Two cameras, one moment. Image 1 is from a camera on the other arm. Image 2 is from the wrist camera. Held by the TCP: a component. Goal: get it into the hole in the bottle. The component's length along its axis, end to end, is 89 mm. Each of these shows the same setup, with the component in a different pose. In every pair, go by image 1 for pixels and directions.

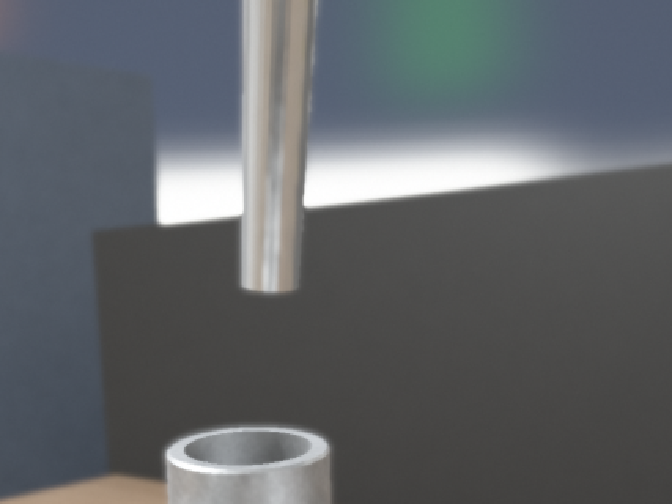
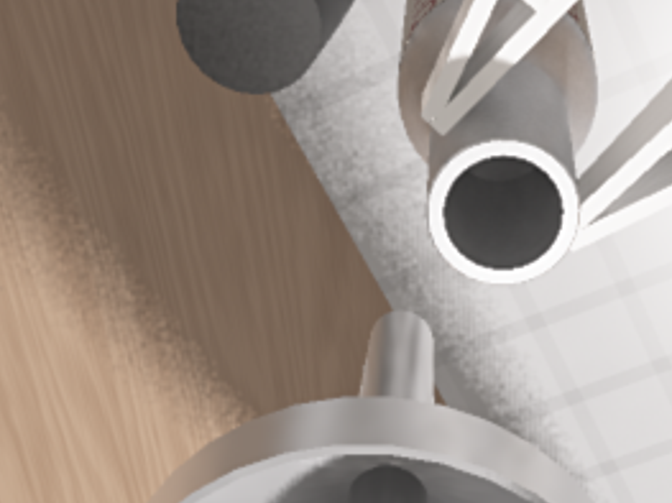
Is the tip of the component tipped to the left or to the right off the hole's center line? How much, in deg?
4° left

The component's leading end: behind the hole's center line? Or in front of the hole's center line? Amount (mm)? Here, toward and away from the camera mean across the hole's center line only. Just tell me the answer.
17 mm behind

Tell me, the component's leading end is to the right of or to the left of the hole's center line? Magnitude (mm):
4 mm right
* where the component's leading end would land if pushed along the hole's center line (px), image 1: [274, 416]

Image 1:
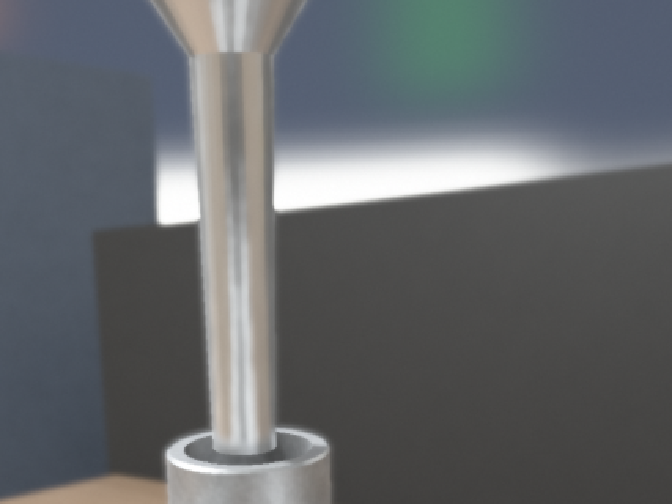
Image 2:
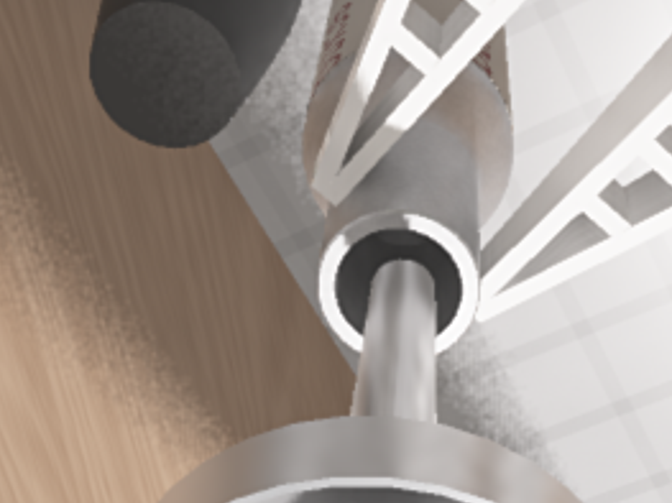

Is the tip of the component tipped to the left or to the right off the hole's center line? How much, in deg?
0°

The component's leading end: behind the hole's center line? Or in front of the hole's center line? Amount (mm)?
0 mm

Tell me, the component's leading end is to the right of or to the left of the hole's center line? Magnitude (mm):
0 mm
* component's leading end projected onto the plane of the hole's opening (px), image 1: [245, 447]

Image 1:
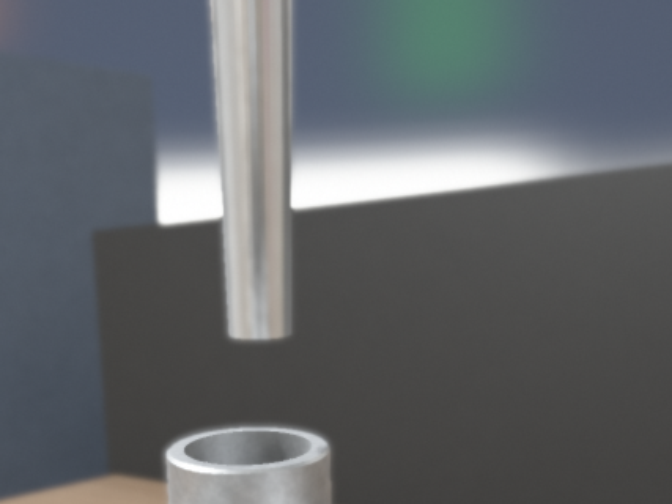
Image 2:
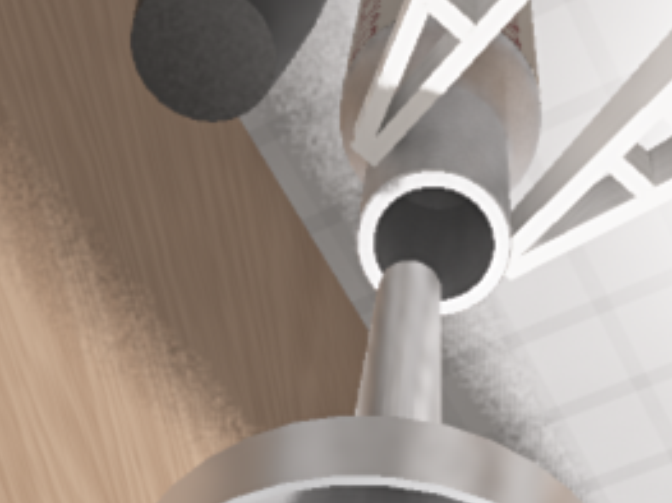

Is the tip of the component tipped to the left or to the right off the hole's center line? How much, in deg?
0°

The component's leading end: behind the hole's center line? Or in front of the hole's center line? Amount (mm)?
2 mm behind

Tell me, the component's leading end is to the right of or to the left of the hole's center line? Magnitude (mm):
2 mm right
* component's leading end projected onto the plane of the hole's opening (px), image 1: [263, 442]

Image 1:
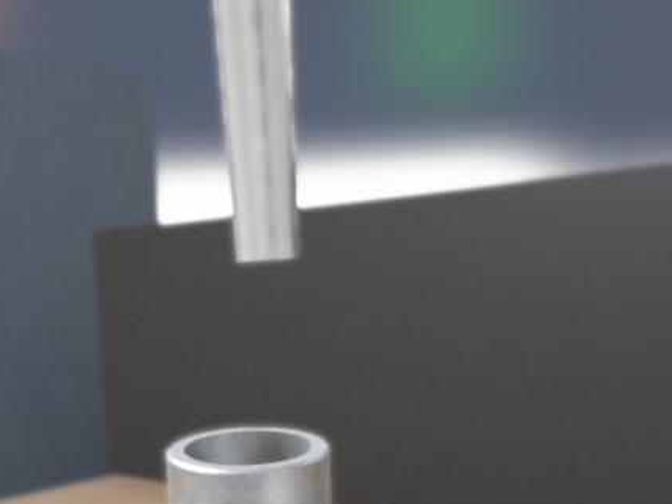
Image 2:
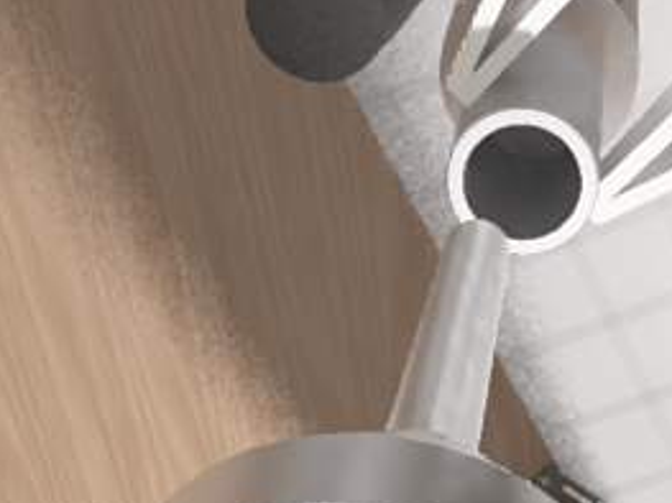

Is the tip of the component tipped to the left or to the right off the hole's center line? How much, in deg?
2° right

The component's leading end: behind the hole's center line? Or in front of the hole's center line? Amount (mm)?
3 mm behind

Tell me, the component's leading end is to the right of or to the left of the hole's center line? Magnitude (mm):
3 mm right
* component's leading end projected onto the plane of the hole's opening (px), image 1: [273, 440]

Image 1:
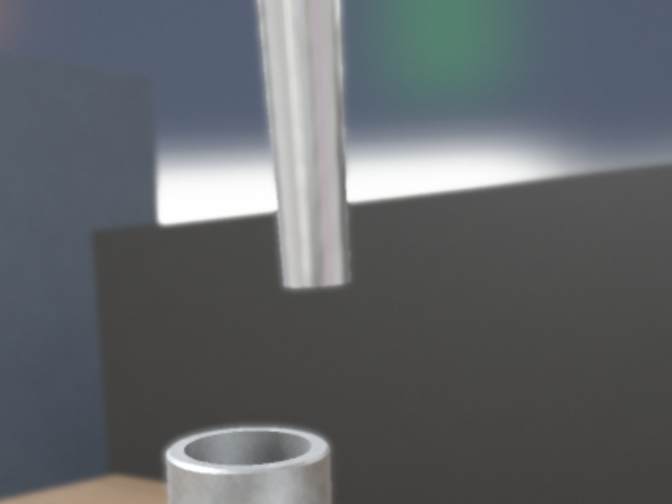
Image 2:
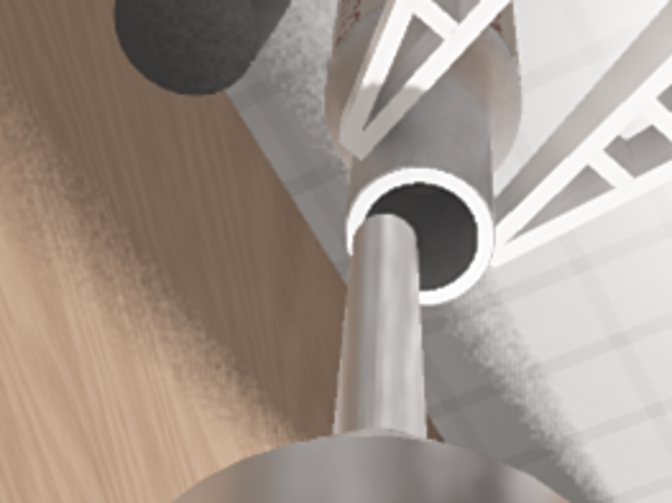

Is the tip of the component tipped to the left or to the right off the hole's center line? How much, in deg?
2° right

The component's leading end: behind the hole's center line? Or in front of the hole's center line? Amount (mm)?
4 mm in front

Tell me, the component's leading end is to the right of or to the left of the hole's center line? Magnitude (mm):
10 mm right
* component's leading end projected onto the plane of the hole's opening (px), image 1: [320, 453]
